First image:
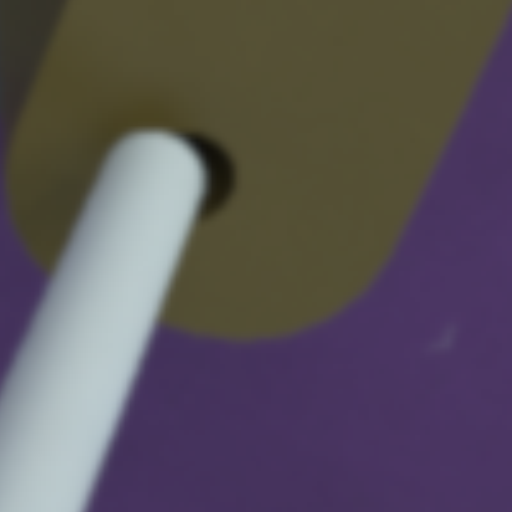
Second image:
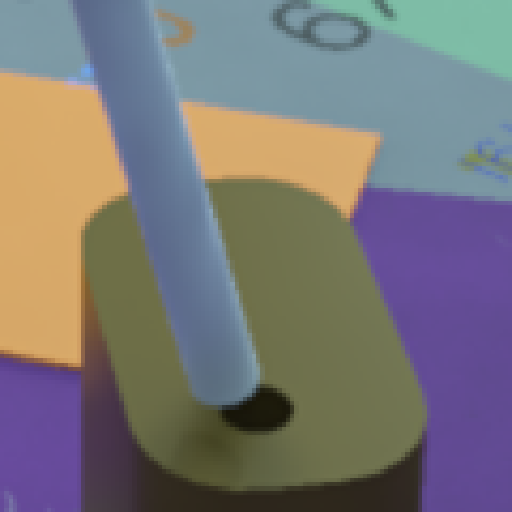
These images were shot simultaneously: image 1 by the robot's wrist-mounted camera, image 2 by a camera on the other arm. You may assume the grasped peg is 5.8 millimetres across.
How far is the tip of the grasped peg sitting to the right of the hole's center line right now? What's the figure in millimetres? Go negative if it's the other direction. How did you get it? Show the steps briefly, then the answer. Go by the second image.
Tip at (225, 379), hole at (256, 408)
Gap along the axis ≈ 2.7 mm
Pushed straight in, it lands at (224, 405)
Its miss has a component of 31.7 px left
Scale that way ≈ 12.18 px/mm
Offset = 31.7 / 12.18 = 2.6 mm
So: -2.6
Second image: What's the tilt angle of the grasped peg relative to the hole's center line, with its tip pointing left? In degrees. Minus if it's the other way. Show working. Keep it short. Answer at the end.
Tip at (225, 379)
30 mm back along its center line: (143, 108)
If it were straight, that would be at (232, 72)
The difference has a component of 88.0 px left
At about 12.99 px/mm, that's 88.0 / 12.99 = 6.8 mm
Its tail end leans asin(6.8 / 30) = 13° that way, so its tip points right
So: -13
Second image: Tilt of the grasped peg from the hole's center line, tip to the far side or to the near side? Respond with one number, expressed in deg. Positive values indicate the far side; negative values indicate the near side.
8
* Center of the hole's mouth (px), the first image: (184, 178)
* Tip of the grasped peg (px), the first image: (153, 177)
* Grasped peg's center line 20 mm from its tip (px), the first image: (82, 350)
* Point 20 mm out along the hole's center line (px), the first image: (217, 358)
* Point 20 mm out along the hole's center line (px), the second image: (262, 209)
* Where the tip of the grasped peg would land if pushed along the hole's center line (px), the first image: (150, 156)
